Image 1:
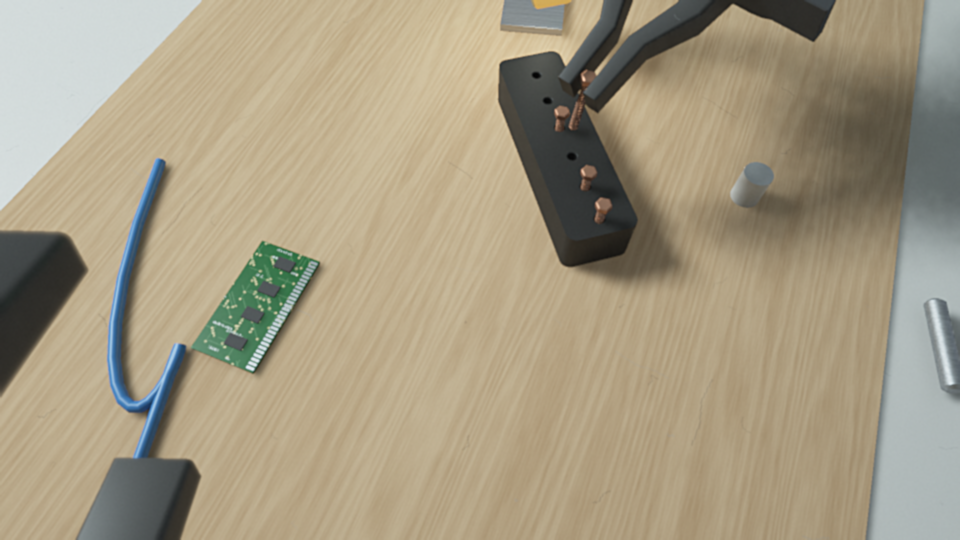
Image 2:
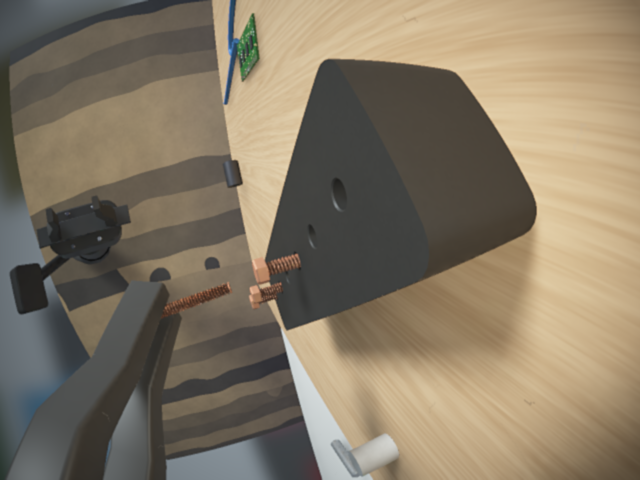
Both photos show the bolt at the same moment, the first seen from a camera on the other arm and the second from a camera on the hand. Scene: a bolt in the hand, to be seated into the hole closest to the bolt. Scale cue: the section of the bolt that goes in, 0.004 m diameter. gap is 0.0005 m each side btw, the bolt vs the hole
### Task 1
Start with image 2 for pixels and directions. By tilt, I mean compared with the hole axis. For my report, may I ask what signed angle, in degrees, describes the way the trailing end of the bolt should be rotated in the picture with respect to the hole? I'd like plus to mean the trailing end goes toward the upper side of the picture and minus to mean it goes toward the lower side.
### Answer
+4°

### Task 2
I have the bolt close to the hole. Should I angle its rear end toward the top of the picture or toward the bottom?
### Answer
Top

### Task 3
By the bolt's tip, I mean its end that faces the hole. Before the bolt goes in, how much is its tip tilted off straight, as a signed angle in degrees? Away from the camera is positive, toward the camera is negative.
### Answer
-4°

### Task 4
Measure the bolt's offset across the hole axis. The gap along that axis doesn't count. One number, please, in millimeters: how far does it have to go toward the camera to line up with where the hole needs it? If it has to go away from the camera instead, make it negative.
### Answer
-1.7 mm

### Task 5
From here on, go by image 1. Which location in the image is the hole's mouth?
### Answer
[572, 156]

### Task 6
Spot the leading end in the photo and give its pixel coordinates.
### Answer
[573, 126]

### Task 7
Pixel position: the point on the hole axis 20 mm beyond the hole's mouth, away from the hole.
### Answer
[578, 127]

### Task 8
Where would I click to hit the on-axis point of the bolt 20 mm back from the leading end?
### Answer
[583, 96]

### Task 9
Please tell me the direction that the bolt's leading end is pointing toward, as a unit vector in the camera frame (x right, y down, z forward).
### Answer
[-0.07, 0.42, 0.90]

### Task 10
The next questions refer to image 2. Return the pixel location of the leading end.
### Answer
[230, 287]

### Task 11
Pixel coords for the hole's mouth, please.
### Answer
[287, 276]

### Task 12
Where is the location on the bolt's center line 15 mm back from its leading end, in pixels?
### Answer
[186, 303]

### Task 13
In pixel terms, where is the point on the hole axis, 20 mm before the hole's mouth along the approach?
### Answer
[228, 293]

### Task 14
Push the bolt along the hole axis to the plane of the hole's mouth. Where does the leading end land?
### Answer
[287, 271]

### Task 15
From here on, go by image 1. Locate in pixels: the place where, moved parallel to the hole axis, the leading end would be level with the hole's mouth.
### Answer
[568, 153]
